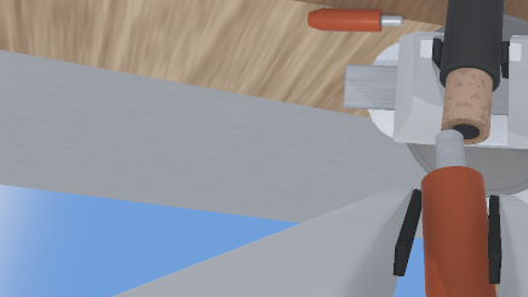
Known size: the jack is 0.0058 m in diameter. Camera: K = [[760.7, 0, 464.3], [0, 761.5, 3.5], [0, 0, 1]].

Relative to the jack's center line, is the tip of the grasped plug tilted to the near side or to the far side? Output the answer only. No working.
far side
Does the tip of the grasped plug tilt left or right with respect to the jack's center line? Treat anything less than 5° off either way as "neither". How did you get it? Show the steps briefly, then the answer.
Tip at [448, 134]
30 mm back along its center line: [460, 282]
If it were straight, that would be at [433, 286]
The difference has a component of 25.6 px right
At about 5.89 px/mm, that's 25.6 / 5.89 = 4.3 mm
Its tail end leans asin(4.3 / 30) = 8° that way, so its tip points left
So: left
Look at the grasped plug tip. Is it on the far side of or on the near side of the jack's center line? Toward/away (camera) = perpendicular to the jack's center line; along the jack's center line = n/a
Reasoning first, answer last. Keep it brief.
Tip at [448, 134], jack at [465, 131]
Gap along the axis ≈ 0.5 mm
Pushed straight in, it lands at [449, 132]
Its miss has a component of 2.3 px to the far side
Scale that way ≈ 2.71 px/mm
Offset = 2.3 / 2.71 = 0.8 mm
So: far side
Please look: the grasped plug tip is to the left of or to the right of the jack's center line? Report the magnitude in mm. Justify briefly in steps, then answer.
Tip at [448, 134], jack at [465, 131]
Gap along the axis ≈ 0.5 mm
Pushed straight in, it lands at [449, 132]
Its miss has a component of 16.2 px left
Scale that way ≈ 5.09 px/mm
Offset = 16.2 / 5.09 = 3.2 mm
So: left, 3.2 mm
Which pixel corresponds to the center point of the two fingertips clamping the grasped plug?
[455, 203]
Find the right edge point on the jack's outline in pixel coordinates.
[480, 133]
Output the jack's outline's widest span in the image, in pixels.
29 px
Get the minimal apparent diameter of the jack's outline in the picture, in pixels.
16 px
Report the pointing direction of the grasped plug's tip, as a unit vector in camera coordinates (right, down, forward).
[-0.08, -0.71, 0.70]
